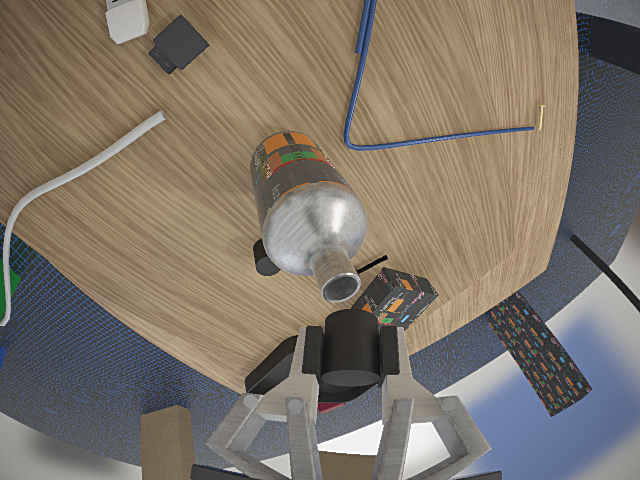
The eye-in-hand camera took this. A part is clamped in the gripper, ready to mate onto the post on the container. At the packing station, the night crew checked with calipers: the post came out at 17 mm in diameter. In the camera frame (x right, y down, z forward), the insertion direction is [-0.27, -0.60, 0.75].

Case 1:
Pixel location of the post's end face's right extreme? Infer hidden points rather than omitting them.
(360,280)
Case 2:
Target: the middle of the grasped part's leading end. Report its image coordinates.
(351,321)
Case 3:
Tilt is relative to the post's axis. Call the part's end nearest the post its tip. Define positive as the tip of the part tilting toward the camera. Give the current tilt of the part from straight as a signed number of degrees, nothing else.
2
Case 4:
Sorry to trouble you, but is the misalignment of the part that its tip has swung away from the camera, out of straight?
No
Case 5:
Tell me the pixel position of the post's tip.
(341,289)
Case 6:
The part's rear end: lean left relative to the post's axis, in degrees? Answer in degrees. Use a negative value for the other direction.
21
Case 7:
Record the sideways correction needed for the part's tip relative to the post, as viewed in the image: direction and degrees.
Left, 21°
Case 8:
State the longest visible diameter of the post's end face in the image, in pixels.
42 px
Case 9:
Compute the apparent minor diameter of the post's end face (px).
26 px
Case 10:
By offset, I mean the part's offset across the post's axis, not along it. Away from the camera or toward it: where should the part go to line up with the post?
Toward it
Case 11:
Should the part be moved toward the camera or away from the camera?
toward the camera
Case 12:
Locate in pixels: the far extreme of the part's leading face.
(357,332)
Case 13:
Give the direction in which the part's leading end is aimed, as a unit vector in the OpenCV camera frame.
[0.07, -0.73, 0.68]
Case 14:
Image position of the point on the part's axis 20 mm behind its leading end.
(350,368)
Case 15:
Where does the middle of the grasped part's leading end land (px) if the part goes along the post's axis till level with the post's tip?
(342,300)
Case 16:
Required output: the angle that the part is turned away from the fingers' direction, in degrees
0°
